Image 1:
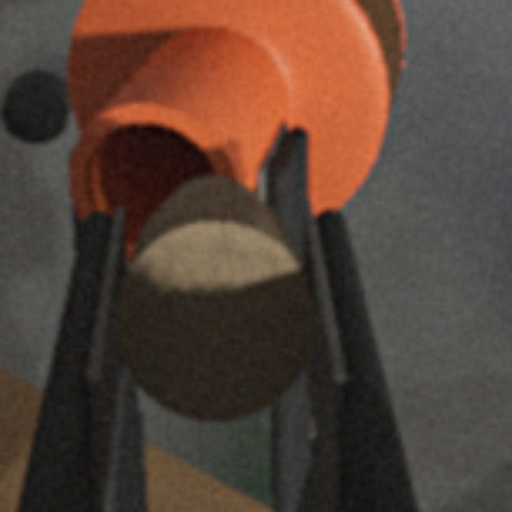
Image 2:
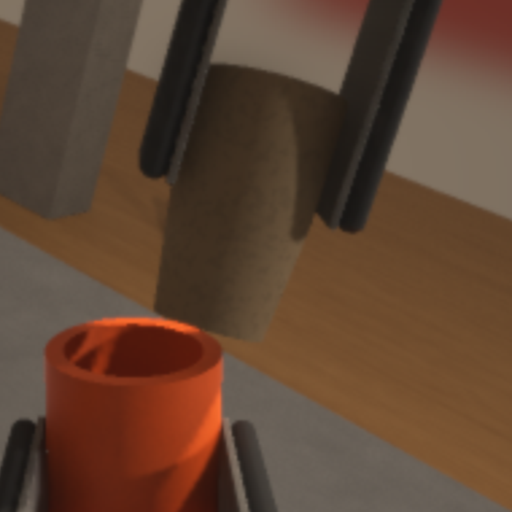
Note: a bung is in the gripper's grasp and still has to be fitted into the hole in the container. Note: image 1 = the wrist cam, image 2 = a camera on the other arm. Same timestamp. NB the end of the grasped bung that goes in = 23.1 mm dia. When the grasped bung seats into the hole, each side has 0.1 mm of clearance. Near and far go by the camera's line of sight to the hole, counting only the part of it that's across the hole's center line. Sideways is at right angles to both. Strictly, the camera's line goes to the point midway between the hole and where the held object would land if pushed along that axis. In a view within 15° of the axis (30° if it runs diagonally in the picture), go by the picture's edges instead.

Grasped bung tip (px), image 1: (214, 233)
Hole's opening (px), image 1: (152, 188)
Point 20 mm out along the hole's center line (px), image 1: (110, 248)
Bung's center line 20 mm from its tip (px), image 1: (214, 272)
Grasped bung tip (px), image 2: (207, 325)
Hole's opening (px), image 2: (133, 348)
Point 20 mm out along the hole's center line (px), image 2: (133, 231)
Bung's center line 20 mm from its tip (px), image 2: (240, 204)
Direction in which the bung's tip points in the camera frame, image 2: [-0.26, 0.96, 0.00]
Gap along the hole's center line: 5.5 mm
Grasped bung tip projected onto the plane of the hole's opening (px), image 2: (206, 357)
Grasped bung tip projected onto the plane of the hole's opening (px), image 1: (223, 216)
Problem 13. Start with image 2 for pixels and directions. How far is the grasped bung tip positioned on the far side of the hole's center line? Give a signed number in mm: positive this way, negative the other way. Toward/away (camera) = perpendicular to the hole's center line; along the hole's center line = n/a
-3.2
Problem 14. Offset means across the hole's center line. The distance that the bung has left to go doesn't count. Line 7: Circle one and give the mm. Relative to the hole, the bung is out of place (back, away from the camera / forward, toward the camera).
Forward, toward the camera, 3.2 mm
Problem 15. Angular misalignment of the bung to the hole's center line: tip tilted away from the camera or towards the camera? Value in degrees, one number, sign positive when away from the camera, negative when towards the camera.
-14
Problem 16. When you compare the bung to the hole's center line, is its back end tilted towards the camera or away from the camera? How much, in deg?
14 deg away
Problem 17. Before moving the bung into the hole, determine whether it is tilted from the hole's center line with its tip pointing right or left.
Left
